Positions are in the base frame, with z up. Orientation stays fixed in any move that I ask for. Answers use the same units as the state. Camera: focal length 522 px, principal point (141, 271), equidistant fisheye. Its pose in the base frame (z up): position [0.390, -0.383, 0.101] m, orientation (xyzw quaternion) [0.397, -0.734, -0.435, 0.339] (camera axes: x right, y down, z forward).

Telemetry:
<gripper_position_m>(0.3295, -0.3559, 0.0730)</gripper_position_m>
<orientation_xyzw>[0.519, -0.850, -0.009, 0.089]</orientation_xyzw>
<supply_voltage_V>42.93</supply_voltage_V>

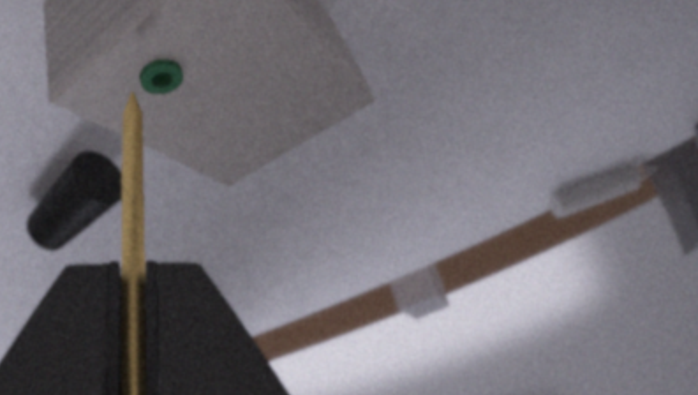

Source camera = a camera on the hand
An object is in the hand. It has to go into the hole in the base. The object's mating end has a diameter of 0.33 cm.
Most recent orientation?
[0.519, -0.850, -0.009, 0.089]
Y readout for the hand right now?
-0.3559
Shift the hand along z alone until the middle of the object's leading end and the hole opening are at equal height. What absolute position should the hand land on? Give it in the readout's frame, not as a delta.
(0.3295, -0.3559, 0.0674)
